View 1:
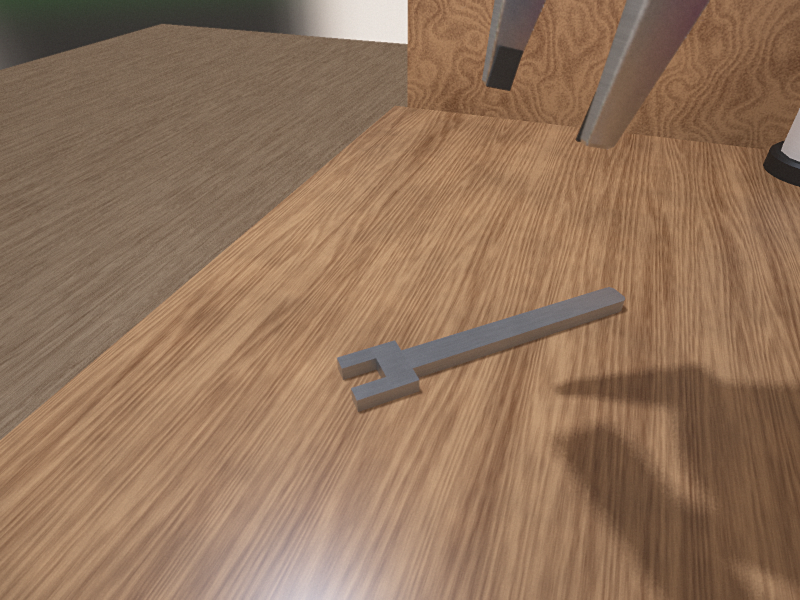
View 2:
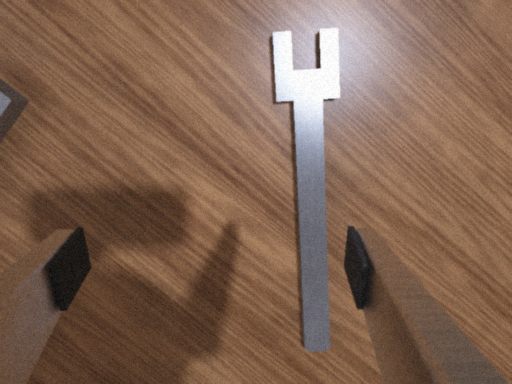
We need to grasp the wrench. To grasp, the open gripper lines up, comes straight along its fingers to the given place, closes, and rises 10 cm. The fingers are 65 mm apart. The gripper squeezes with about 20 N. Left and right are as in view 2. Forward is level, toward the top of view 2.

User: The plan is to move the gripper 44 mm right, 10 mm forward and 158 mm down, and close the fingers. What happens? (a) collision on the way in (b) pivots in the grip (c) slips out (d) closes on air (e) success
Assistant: d
